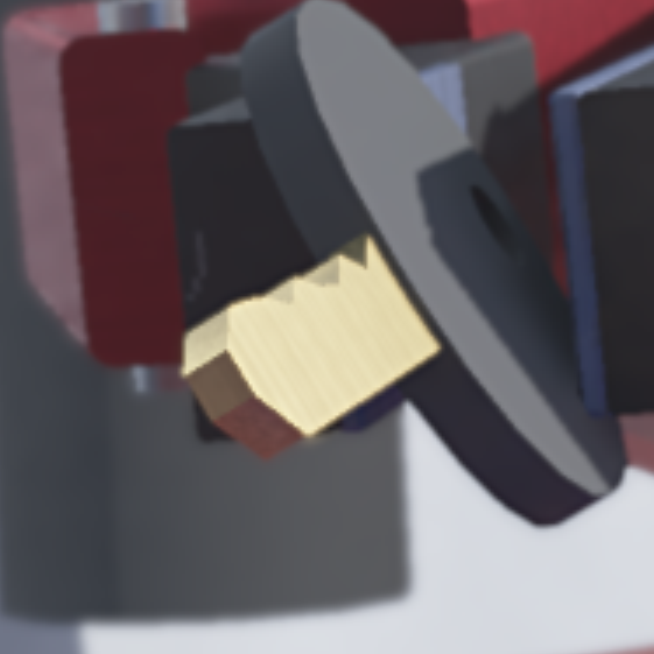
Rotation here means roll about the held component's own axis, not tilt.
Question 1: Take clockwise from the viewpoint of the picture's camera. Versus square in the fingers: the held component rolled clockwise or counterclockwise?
counterclockwise
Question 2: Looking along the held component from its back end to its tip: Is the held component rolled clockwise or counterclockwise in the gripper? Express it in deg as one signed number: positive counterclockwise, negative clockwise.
-27
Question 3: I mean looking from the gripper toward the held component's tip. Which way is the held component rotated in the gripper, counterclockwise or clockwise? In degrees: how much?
clockwise, 27°
